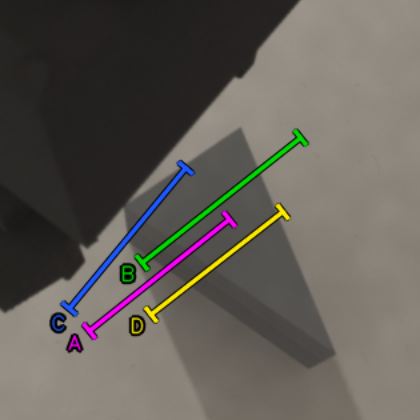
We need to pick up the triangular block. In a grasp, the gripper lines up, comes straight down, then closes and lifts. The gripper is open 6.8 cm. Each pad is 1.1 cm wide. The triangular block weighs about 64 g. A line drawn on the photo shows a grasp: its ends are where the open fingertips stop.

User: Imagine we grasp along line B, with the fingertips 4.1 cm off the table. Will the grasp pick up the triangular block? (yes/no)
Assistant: no
